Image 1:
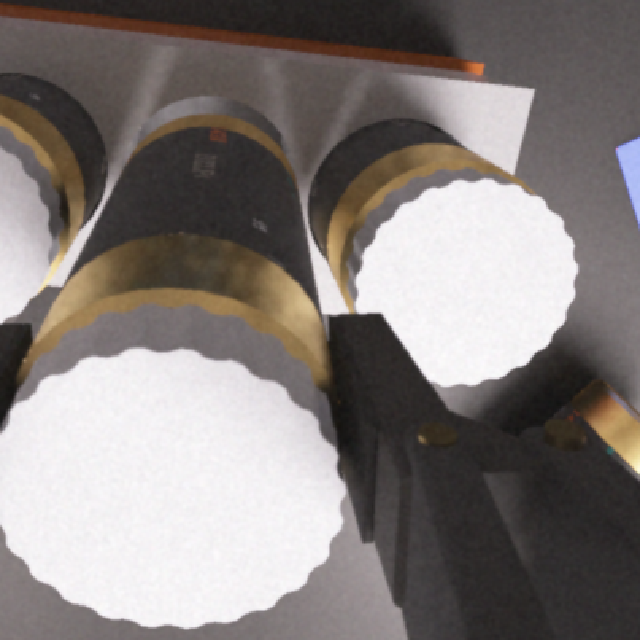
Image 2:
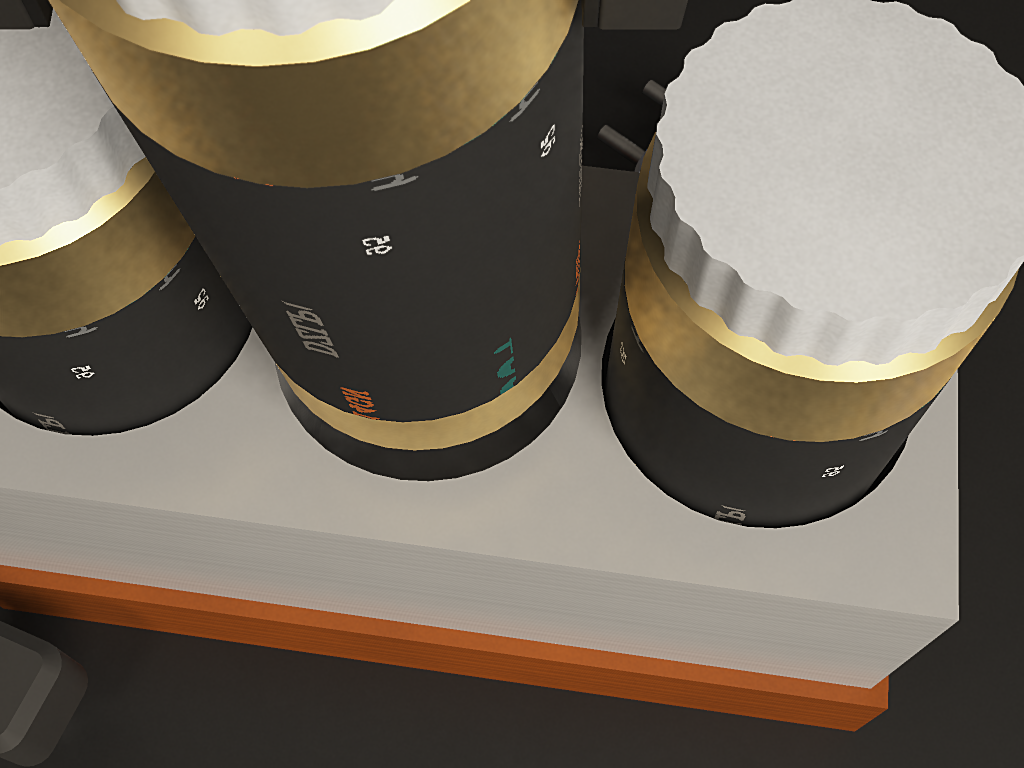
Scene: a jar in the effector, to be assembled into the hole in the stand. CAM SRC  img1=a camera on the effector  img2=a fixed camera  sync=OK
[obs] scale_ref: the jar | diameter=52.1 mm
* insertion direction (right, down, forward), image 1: [-0.01, -0.33, 0.94]
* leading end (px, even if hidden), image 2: [423, 304]
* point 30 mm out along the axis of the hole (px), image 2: [416, 249]
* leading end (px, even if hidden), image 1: [209, 200]
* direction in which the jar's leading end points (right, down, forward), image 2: [0.05, 0.34, 0.94]
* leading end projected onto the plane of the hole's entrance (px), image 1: [209, 189]
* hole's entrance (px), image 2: [428, 336]
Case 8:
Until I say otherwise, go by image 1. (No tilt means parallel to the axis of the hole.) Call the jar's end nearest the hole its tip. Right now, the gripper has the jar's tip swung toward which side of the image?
Right
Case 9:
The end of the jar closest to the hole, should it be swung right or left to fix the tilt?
It should be swung left.
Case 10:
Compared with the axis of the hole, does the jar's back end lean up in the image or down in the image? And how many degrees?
down, 5°
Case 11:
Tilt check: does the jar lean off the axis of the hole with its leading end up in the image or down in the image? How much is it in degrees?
up, 5°
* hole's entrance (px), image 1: [208, 186]
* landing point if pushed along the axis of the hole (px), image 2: [428, 341]
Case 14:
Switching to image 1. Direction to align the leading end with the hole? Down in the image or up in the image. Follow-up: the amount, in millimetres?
up, 1.0 mm
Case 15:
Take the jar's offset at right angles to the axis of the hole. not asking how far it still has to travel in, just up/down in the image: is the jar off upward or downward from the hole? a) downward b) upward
a
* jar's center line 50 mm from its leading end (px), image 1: [198, 275]
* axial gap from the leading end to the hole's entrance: 13.8 mm
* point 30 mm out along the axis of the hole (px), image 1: [207, 212]
